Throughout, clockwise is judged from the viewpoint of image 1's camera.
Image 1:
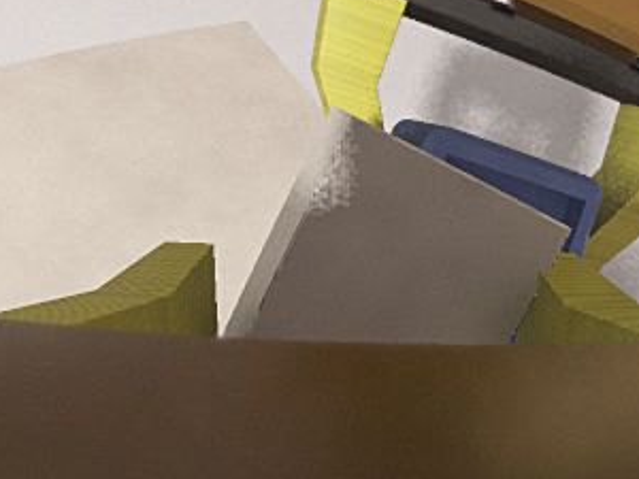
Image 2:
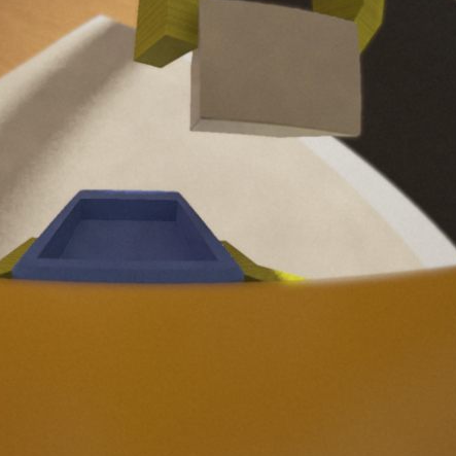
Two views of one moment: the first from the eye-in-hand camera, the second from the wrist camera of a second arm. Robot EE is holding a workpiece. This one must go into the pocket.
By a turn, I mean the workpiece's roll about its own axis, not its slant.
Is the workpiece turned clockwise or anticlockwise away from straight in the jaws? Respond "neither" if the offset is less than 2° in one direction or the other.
Clockwise
